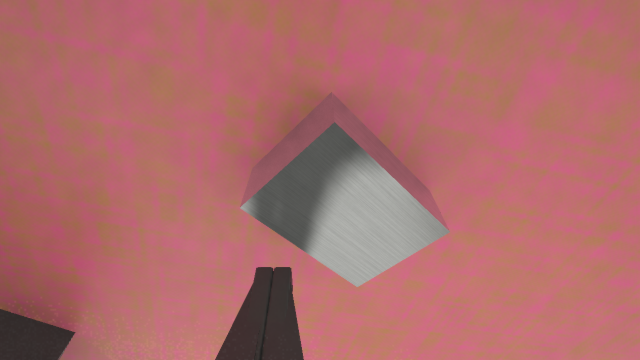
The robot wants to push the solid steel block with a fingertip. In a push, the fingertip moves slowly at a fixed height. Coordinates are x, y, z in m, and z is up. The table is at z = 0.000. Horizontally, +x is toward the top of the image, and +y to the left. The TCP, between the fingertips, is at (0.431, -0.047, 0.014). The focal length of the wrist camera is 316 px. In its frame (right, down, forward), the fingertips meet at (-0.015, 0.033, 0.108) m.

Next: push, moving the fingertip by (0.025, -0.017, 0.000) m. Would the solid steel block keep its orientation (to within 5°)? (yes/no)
yes

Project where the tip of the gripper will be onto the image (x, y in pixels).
(326, 224)

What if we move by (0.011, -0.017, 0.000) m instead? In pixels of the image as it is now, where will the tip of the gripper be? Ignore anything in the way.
(324, 255)

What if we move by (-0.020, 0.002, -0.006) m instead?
(276, 298)

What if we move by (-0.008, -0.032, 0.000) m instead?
(366, 292)

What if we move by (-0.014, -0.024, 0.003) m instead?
(345, 308)

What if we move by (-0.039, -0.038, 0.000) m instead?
(375, 338)
